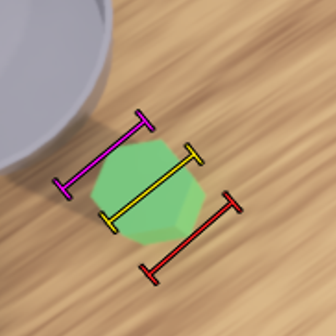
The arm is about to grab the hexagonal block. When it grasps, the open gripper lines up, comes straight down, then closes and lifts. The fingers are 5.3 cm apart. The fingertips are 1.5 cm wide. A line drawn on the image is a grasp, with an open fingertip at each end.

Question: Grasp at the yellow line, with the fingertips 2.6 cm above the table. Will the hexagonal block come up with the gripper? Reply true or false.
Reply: true
